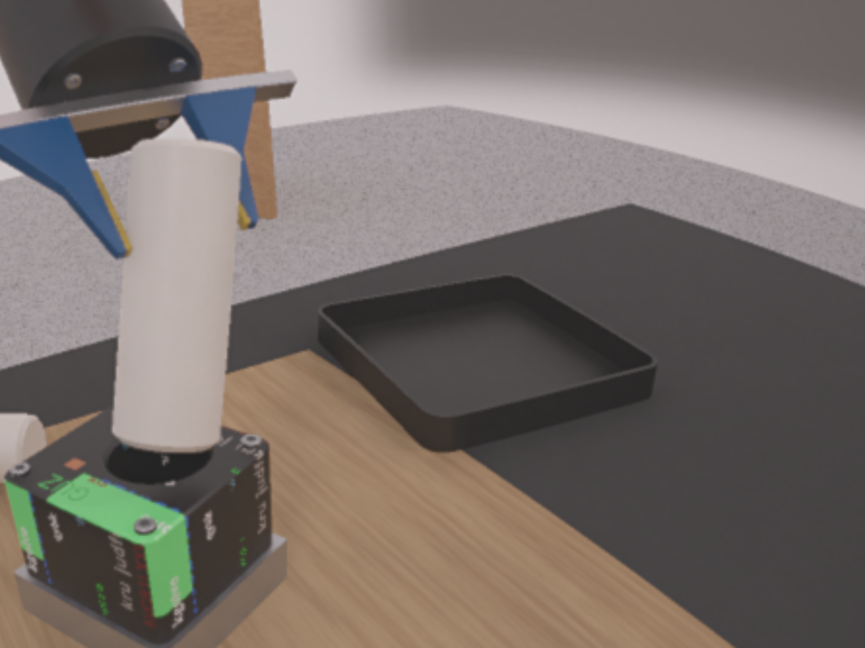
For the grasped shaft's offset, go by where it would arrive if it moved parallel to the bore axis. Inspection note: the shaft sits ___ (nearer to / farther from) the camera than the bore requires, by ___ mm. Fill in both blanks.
Nearer to, 18 mm

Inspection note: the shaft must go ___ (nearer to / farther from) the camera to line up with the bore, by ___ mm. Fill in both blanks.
Farther from, 18 mm

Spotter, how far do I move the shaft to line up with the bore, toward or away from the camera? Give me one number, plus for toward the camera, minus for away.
-18 mm

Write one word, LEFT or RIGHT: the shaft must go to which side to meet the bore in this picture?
LEFT

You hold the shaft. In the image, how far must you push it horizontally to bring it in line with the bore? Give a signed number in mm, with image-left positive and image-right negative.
+3 mm

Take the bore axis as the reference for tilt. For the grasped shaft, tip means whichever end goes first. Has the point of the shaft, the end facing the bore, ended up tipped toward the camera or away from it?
Toward the camera

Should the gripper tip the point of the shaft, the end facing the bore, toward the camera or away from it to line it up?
Away from it

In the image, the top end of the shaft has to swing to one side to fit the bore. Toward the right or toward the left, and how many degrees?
Toward the left, 11°

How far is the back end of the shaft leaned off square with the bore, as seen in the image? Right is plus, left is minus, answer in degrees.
11°

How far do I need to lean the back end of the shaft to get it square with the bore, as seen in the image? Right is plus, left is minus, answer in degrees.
-11°
